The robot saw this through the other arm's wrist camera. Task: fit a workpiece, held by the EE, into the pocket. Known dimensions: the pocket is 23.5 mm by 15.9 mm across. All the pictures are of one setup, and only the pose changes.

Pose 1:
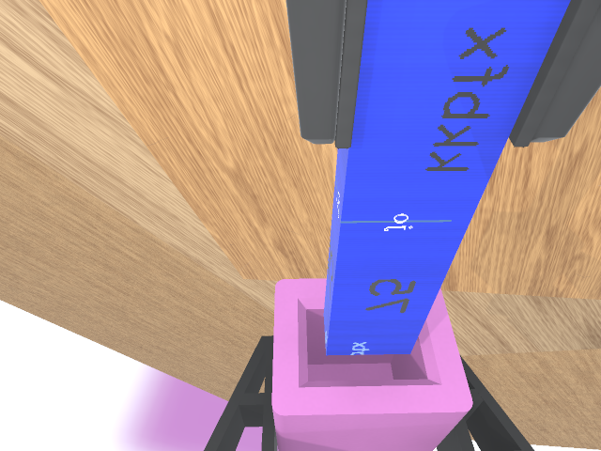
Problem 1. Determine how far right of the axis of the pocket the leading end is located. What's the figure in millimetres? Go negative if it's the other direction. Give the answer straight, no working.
0

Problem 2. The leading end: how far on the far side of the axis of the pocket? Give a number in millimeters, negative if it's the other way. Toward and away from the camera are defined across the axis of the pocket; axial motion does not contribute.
0

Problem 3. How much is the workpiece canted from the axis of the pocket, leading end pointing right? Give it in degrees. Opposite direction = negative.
0.0
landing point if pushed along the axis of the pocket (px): (364, 338)
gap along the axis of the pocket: 2 mm

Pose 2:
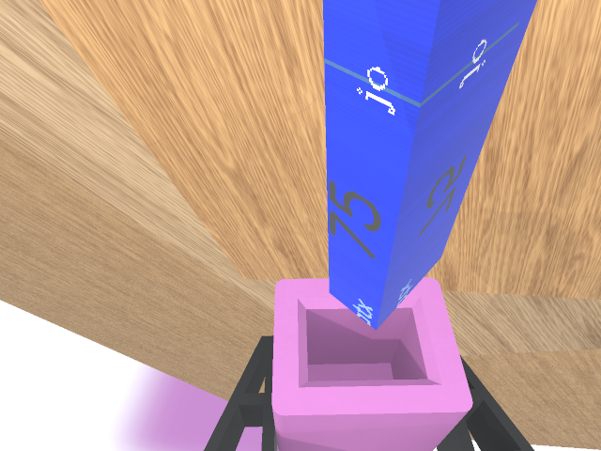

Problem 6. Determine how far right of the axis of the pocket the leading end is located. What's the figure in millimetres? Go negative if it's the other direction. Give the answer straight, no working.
1

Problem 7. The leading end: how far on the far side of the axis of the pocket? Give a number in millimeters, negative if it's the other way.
-2

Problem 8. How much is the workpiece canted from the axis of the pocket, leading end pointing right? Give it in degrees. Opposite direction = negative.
2.1
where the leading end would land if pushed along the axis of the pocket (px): (366, 349)
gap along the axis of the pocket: 26 mm

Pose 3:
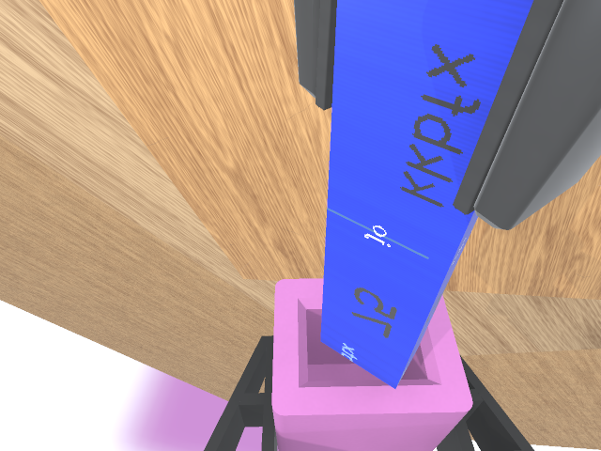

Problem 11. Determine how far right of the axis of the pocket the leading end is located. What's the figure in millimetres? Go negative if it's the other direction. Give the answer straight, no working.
1

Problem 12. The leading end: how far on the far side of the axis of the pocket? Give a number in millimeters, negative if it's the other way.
-3

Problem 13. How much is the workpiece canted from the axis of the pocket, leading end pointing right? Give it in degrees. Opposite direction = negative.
0.6
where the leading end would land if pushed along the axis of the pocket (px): (366, 351)
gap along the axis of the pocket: 2 mm

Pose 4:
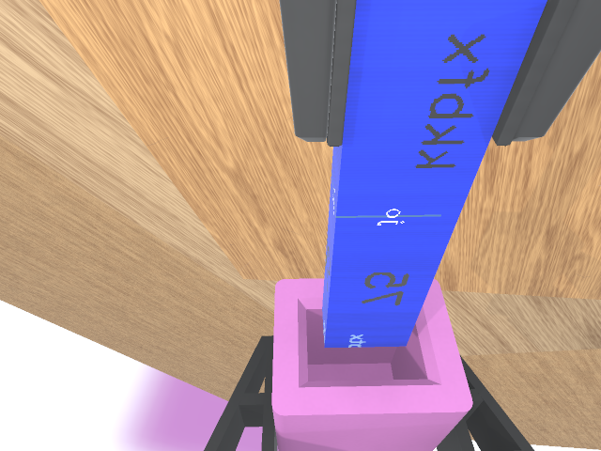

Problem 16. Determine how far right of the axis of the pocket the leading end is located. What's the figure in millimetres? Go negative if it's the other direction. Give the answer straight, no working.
-1

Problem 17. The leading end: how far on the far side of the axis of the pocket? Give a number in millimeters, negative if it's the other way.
2

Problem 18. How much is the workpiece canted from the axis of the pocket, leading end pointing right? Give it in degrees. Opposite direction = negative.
0.3
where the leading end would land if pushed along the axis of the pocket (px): (362, 327)
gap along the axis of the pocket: 0 mm

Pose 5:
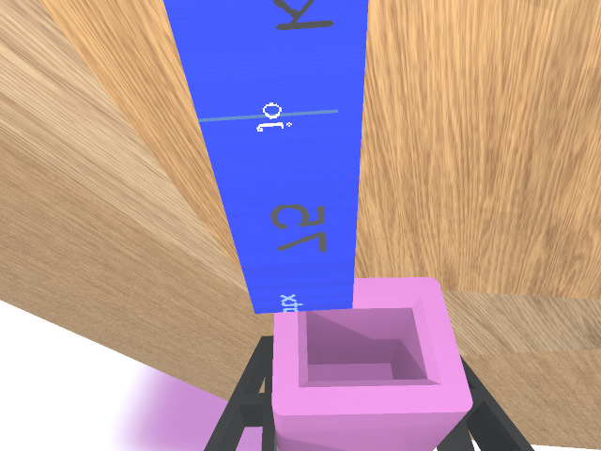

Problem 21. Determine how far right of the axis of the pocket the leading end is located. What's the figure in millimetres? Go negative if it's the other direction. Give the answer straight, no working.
-13

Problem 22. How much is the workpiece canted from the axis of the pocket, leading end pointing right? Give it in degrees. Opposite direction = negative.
3.8
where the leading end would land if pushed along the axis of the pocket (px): (302, 334)
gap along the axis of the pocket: 17 mm

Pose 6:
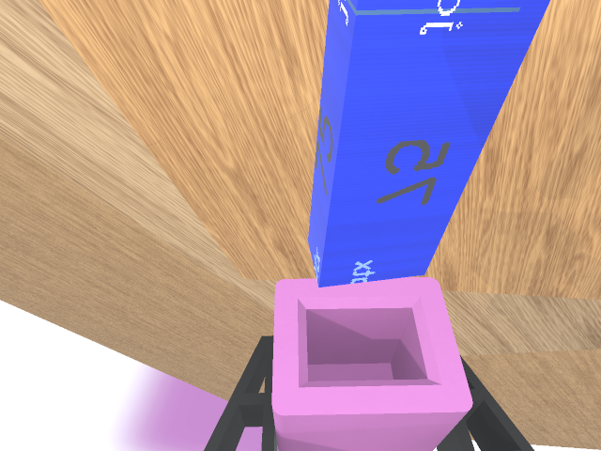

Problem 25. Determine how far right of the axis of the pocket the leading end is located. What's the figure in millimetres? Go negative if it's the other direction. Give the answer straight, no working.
-3

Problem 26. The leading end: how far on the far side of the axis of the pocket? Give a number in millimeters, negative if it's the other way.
-1

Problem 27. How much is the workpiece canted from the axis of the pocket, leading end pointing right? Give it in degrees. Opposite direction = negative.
-2.3
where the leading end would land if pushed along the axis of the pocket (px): (349, 338)
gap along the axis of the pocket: 27 mm
